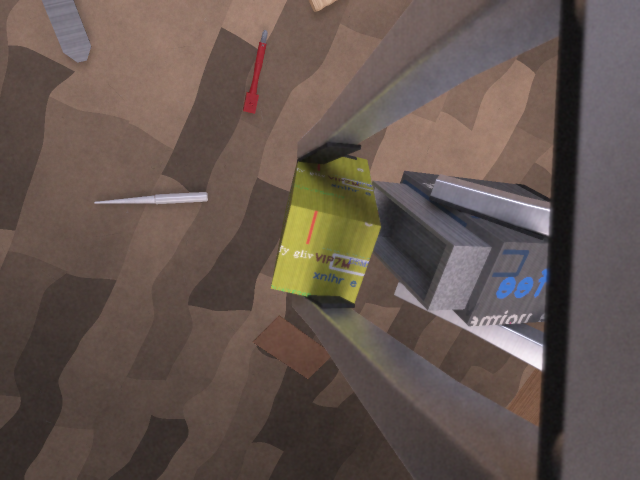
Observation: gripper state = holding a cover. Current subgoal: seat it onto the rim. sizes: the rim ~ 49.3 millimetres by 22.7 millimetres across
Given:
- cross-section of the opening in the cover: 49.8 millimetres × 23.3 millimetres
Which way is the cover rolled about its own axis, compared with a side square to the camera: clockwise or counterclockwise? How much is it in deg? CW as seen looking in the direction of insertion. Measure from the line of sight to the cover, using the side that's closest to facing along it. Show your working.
Across its leading end, its midline runs from [350, 259] to [373, 188]
Square to the camera, that would run from [351, 265] to [371, 184]
So it's rolled about 25° clockwise
So: Clockwise, 25°

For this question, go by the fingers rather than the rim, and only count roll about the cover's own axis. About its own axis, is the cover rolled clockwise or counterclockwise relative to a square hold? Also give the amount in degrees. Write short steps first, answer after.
Across its leading end, its midline runs from [350, 259] to [373, 188]
Square in the fingers, that would run from [352, 265] to [370, 184]
So it's rolled about 27° clockwise
So: Clockwise, 27°

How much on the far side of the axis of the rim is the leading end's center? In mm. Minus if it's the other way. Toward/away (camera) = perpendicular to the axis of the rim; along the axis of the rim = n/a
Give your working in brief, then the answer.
Leading end at [361, 225], rim at [397, 239]
Gap along the axis ≈ 12.1 mm
Pushed straight on, it lands at [391, 226]
Its miss has a component of 6.7 px away from the camera
Scale that way ≈ 1.75 px/mm
Offset = 6.7 / 1.75 = 3.8 mm
So: 3.8

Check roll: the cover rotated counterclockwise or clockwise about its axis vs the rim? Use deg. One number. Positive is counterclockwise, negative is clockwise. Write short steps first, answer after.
Across its leading end, its midline runs from [350, 259] to [373, 188]
Matched to the rim, that would run from [350, 261] to [373, 187]
So it's rolled about 4° clockwise
So: -4

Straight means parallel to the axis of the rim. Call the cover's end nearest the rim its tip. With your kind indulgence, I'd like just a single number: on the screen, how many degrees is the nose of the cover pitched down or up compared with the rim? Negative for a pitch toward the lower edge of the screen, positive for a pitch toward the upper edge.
-10°

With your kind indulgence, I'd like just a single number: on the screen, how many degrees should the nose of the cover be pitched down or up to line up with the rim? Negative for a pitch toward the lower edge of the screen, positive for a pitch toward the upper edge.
+10°

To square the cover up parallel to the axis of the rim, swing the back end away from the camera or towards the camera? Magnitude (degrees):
Towards, 22°
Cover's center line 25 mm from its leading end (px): [287, 208]
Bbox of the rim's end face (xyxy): [355, 180, 454, 310]
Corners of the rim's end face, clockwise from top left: [372, 180], [454, 245], [427, 310], [355, 235]
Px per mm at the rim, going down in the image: 3.0
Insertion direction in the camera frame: [0.89, 0.03, 0.46]
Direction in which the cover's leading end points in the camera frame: [0.97, 0.22, 0.10]
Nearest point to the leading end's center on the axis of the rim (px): [367, 238]
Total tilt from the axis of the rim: 24°
